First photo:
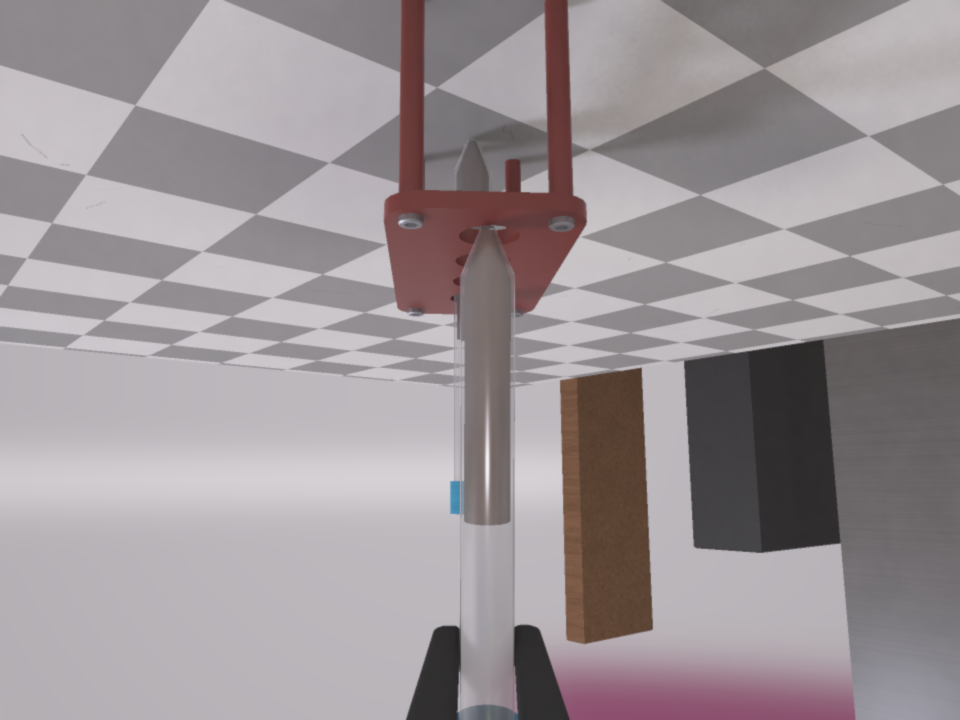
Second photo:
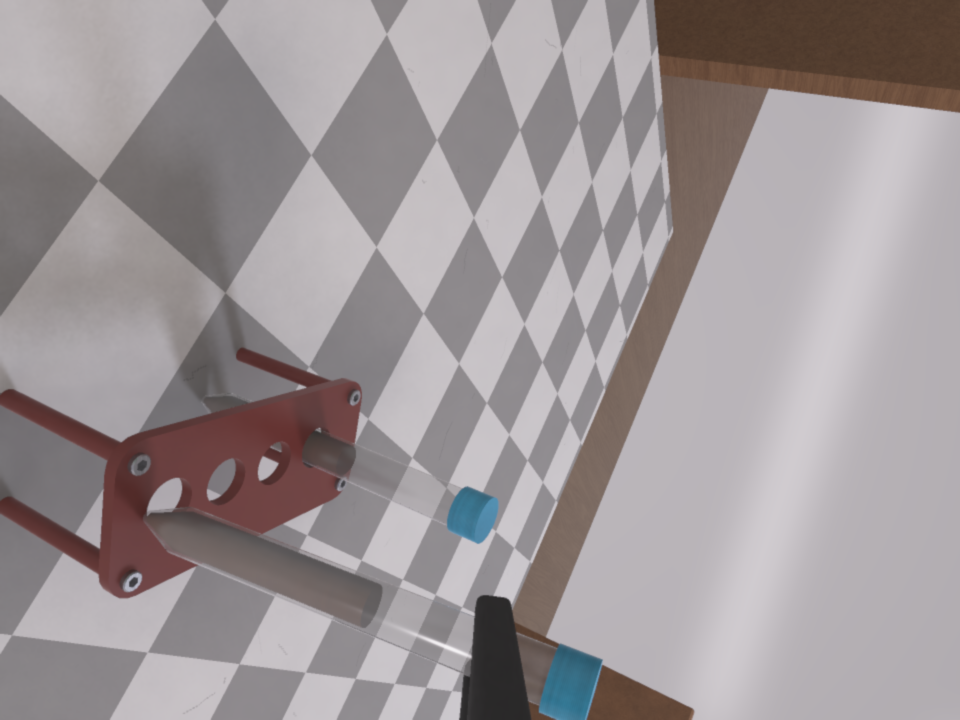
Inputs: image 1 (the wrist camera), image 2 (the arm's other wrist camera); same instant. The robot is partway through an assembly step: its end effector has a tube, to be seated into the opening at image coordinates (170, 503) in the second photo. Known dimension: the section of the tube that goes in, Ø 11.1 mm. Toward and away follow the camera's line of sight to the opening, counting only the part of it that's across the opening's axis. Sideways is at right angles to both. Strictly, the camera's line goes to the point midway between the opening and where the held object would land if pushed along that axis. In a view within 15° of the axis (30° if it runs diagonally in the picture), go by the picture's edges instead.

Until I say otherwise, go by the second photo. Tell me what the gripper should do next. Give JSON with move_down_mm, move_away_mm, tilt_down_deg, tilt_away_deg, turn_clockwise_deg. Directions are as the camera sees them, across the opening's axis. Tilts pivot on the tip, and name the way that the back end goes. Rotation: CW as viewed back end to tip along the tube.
{"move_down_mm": -4.9, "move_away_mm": 4.5, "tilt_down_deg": 5, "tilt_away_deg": -6, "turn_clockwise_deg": 0}
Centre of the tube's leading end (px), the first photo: [487, 226]
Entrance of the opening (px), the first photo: [489, 236]
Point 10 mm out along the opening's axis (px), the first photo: [489, 281]
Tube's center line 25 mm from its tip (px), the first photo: [487, 349]
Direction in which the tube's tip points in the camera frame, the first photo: [0.00, -1.00, 0.02]
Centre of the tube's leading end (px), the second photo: [147, 516]
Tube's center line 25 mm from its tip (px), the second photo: [236, 551]
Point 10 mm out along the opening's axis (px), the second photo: [199, 518]
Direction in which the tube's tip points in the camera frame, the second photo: [-0.92, -0.26, 0.28]
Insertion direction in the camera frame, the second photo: [-0.87, -0.28, 0.41]
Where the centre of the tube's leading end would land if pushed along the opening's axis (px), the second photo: [146, 515]
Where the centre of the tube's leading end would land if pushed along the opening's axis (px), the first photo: [487, 225]
